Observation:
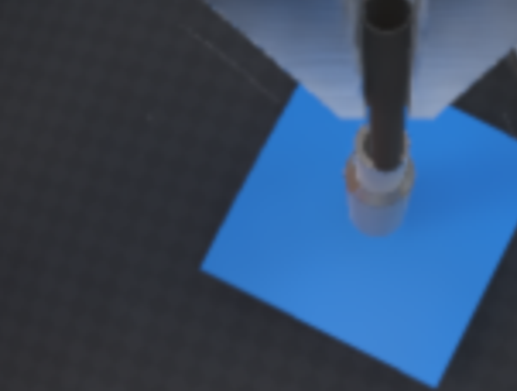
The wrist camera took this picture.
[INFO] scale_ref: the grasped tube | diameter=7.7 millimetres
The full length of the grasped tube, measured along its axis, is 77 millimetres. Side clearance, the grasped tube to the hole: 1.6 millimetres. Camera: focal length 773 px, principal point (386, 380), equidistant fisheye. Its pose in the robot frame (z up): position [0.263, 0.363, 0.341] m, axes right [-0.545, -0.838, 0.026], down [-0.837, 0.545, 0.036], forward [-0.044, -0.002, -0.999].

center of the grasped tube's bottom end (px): (386, 157)
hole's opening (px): (382, 144)
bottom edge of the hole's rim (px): (382, 162)
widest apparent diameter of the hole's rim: 39 px
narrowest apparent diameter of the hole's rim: 37 px
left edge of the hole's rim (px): (362, 144)
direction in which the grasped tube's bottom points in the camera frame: [0.00, 0.00, 1.00]
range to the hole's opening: 21.9 cm
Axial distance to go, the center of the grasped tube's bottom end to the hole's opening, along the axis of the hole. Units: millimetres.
Hard to tell from this far: probably 13 to 36 mm. A closer look would help.
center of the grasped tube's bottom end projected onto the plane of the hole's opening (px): (384, 182)
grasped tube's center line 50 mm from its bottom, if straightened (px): (394, 88)
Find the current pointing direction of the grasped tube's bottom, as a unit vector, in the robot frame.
[-0.04, 0.00, -1.00]
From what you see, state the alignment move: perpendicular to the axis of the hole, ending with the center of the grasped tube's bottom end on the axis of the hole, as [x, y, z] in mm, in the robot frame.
[9.6, -5.5, 0.0]
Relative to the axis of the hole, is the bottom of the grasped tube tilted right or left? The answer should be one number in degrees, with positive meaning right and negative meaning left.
+1
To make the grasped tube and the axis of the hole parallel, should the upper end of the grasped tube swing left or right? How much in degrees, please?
right, 1°
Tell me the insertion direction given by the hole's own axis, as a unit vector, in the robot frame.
[0.00, 0.00, -1.00]
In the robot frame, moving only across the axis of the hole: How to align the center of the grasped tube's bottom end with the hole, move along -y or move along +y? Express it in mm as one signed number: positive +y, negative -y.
-6
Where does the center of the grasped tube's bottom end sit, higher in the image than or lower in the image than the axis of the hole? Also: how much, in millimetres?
lower, 11 mm
